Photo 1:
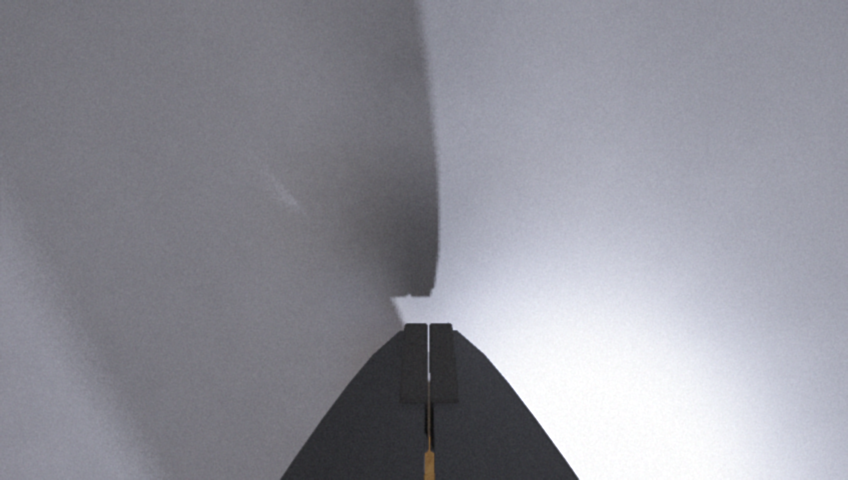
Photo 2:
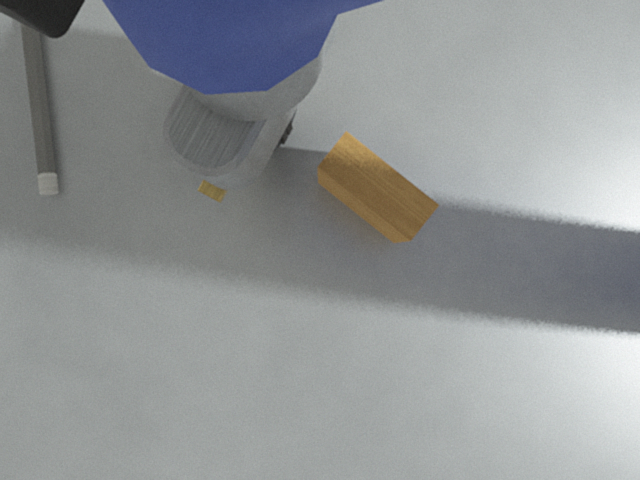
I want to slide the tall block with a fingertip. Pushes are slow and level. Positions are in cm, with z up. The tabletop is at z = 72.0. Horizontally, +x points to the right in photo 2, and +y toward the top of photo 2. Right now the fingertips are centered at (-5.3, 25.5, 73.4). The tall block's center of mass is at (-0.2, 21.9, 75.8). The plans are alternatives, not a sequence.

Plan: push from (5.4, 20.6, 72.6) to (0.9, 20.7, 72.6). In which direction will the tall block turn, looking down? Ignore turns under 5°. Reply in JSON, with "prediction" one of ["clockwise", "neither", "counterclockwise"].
{"prediction": "clockwise"}

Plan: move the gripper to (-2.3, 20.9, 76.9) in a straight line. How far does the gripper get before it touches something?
About 3.7 cm

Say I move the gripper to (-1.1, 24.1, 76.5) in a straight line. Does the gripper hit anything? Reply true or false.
true
